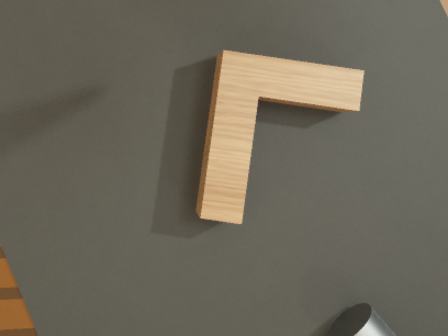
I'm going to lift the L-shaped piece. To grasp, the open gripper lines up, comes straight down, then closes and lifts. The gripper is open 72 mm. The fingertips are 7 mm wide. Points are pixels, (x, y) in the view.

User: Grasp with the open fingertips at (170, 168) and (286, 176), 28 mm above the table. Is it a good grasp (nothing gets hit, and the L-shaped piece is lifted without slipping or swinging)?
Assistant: Yes
